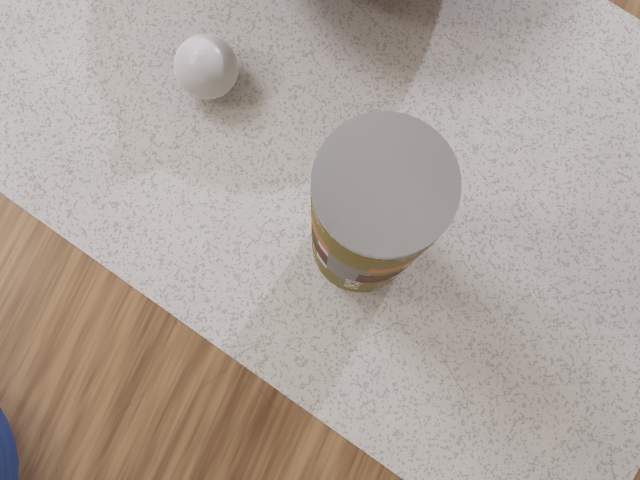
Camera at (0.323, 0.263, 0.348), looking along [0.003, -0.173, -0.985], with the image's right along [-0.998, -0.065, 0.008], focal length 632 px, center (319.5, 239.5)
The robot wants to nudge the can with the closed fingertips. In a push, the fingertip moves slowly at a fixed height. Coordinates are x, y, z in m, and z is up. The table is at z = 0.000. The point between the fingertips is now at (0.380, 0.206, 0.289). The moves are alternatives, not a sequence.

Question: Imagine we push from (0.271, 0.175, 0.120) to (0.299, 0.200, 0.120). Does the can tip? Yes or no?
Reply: Yes

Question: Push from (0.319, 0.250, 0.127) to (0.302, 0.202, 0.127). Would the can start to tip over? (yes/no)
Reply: yes
